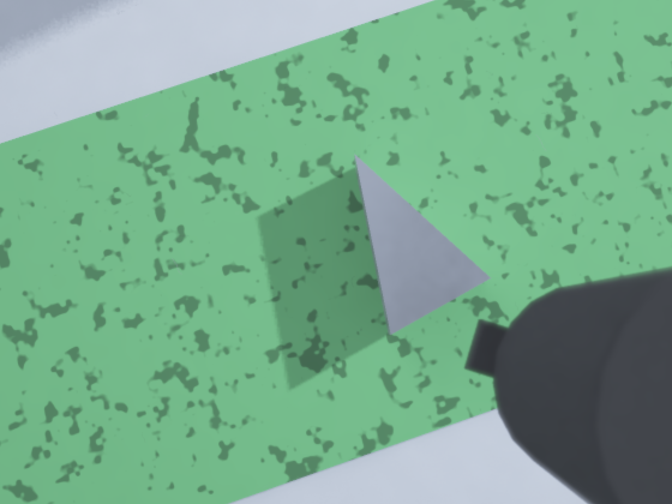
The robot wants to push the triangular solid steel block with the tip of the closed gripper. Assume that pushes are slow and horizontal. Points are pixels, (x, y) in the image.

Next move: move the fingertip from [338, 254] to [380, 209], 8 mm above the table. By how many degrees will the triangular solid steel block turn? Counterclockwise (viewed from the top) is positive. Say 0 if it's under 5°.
-34
